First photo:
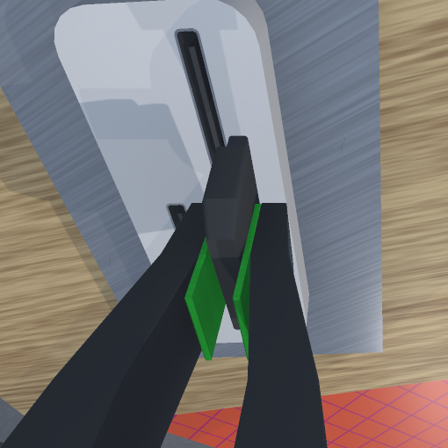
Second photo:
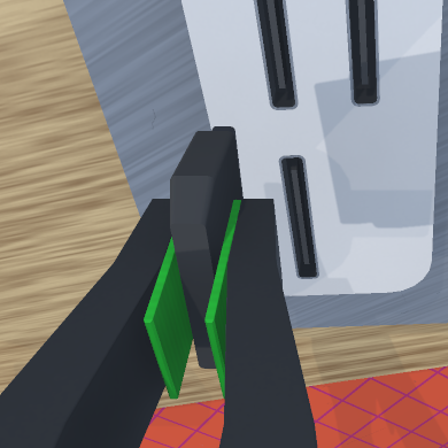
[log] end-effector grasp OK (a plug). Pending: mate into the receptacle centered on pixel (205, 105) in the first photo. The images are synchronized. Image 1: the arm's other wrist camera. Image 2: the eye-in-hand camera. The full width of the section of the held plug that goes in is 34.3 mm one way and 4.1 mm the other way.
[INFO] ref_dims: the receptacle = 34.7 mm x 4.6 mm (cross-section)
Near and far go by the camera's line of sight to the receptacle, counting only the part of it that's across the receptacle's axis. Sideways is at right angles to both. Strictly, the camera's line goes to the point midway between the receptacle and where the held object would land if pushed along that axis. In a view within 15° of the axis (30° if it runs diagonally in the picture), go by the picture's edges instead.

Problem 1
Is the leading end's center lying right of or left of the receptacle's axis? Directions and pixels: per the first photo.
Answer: Right
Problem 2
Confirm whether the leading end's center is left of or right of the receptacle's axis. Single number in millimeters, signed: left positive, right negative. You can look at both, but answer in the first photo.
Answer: -17
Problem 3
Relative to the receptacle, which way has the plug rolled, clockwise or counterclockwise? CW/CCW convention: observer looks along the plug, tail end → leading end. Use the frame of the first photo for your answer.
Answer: Clockwise
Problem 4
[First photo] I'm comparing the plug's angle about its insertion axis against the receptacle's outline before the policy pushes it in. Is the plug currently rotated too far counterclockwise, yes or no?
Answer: No.
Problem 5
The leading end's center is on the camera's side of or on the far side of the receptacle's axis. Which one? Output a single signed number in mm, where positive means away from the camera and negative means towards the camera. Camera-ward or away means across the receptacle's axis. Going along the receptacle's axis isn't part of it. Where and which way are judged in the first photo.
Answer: 9
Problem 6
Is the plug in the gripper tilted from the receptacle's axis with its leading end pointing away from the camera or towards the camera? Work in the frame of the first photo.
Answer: Towards
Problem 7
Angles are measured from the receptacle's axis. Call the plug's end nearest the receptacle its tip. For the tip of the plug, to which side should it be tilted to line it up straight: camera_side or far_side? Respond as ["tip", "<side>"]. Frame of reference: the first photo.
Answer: ["tip", "far_side"]
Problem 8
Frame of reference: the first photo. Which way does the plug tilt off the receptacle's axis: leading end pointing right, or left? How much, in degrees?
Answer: 4 deg left
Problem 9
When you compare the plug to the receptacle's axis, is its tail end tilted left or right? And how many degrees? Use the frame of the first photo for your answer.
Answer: 4 deg right
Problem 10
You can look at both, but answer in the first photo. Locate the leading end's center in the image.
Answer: (250, 195)
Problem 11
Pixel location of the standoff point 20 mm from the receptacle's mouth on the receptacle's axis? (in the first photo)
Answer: (185, 147)
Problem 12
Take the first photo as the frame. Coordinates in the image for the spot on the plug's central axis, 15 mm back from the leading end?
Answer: (242, 239)
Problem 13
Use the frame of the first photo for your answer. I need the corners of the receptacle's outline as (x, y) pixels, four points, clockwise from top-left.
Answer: (175, 31), (196, 30), (230, 166), (213, 167)
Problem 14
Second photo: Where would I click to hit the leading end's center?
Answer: (234, 208)
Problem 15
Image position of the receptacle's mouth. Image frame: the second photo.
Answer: (300, 222)
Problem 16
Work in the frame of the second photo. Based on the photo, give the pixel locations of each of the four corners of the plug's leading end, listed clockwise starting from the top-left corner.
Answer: (212, 125), (235, 126), (253, 278), (234, 278)
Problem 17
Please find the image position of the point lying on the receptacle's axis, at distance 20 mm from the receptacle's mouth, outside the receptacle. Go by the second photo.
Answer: (294, 281)
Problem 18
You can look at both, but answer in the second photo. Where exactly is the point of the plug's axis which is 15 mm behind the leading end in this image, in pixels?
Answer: (219, 252)
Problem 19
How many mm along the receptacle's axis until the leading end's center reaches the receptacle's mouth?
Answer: 16 mm
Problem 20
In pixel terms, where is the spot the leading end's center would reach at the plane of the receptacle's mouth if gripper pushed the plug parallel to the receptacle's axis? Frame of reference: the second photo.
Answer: (244, 164)
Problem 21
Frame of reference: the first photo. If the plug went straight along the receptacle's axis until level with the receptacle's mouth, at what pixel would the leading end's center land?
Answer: (258, 161)
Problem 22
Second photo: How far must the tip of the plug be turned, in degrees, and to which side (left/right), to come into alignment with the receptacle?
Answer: 3 degrees, left
